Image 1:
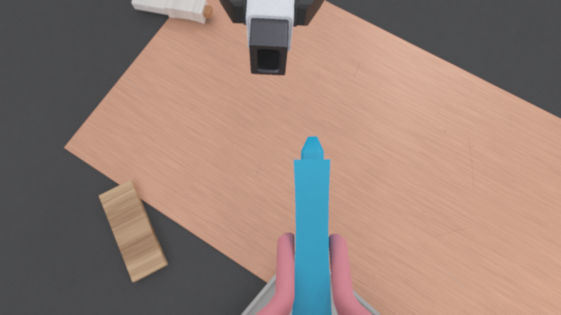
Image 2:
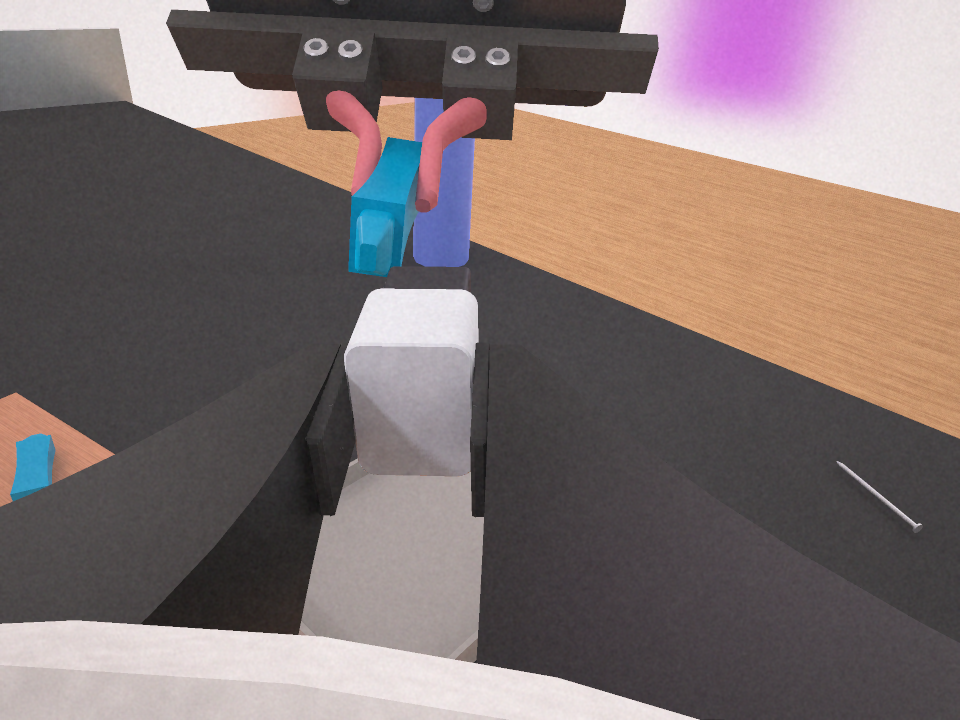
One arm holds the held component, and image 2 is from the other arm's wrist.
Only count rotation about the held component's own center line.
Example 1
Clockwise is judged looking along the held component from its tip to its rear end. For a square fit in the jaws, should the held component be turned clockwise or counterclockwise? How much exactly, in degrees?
counterclockwise, 6 deg

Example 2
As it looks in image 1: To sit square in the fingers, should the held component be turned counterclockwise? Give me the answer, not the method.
no

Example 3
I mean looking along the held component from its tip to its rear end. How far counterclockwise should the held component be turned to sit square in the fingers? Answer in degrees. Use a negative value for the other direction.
6

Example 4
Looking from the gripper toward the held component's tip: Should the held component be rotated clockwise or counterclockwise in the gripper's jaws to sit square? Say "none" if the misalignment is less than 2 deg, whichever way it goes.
clockwise
